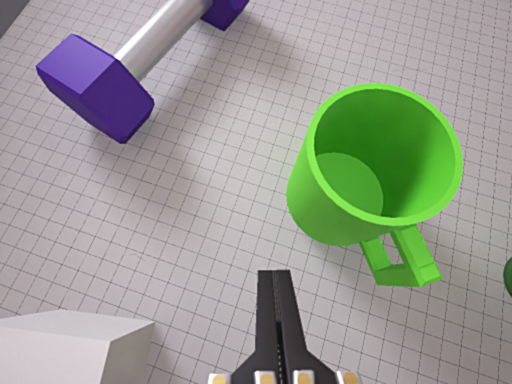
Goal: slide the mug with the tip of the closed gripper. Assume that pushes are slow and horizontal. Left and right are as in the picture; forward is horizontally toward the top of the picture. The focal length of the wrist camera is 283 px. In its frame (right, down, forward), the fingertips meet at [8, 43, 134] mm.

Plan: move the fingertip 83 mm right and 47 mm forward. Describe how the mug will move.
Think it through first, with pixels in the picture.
The push goes from [273, 282] to [428, 188].
In the picture, it goes mostly right.
The center of mass is at [355, 189]. Projected to the push's height, it's at [374, 173].
The push's line passes below the center of mass.
Pushing right, below the center of mass, turns it counterclockwise.
Answer: It slides, and turns counterclockwise by about 45° (seen from above).
